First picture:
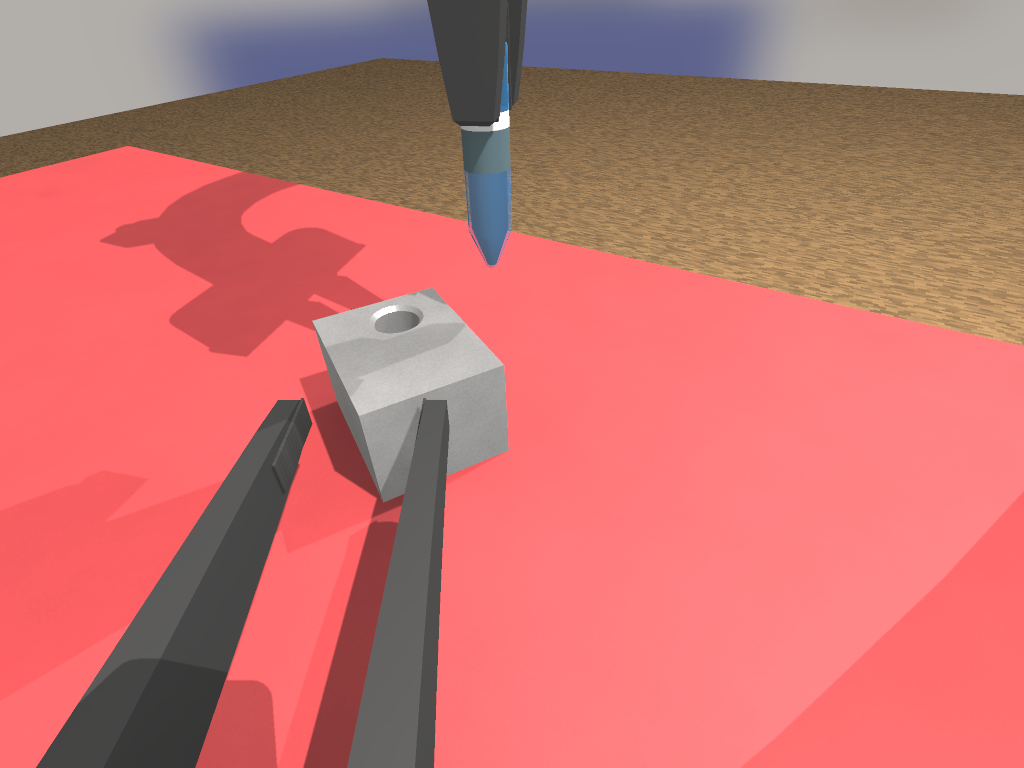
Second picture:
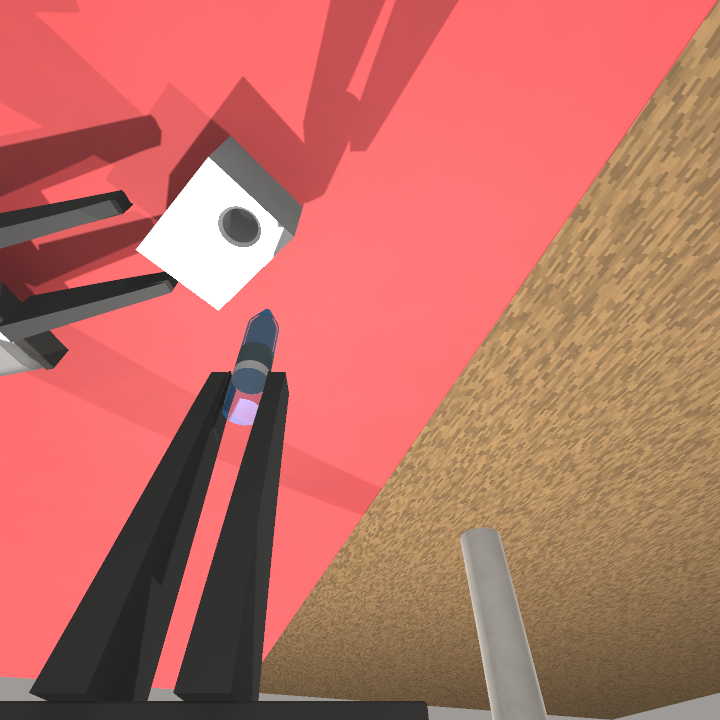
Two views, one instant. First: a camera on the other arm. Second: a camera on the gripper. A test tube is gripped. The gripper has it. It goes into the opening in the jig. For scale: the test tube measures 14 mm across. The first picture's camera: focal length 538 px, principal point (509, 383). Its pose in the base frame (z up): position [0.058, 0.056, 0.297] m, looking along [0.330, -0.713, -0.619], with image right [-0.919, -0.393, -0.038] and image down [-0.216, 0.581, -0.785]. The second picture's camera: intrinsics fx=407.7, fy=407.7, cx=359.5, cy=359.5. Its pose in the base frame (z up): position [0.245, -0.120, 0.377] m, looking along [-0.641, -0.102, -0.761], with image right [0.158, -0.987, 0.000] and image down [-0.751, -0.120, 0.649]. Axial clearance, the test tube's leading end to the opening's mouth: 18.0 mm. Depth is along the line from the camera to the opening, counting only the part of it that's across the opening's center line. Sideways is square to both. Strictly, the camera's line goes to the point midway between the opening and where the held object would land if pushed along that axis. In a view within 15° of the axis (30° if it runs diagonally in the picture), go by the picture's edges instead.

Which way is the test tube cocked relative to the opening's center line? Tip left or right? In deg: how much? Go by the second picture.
left, 2°
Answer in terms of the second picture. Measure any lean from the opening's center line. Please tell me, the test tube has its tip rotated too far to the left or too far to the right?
Too far to the left.
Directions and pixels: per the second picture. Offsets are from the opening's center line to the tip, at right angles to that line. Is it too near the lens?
No
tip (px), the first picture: (492, 265)
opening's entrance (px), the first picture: (396, 318)
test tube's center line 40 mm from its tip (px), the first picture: (485, 137)
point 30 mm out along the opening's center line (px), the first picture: (380, 238)
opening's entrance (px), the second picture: (239, 227)
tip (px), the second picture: (267, 311)
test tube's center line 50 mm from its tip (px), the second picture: (248, 386)
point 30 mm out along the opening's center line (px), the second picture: (222, 258)
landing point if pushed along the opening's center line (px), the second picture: (273, 291)
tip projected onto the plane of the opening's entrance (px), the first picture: (495, 312)
